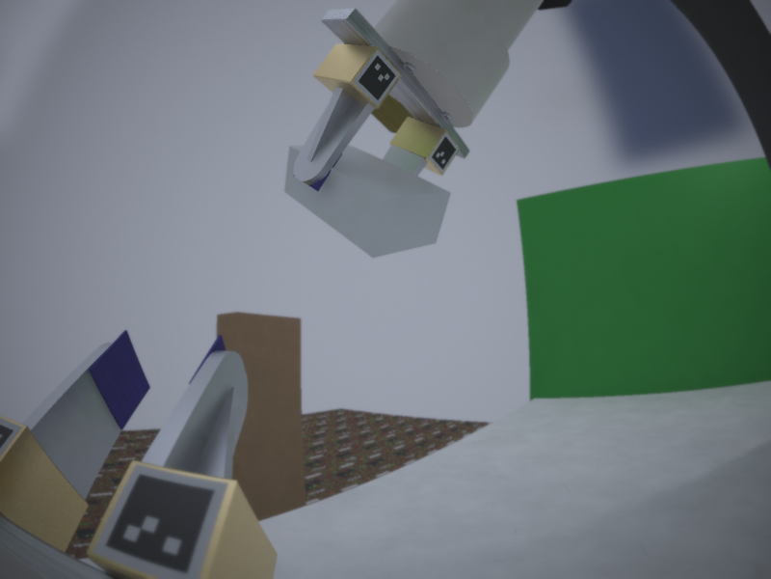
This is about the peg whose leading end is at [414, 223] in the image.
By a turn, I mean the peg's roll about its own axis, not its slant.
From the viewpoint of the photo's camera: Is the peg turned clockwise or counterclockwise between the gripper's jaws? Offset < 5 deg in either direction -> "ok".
Counterclockwise

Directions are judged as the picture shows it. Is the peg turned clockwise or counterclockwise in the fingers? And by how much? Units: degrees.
30 deg counterclockwise

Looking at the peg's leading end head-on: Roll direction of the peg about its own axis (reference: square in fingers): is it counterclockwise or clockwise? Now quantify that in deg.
30 deg counterclockwise
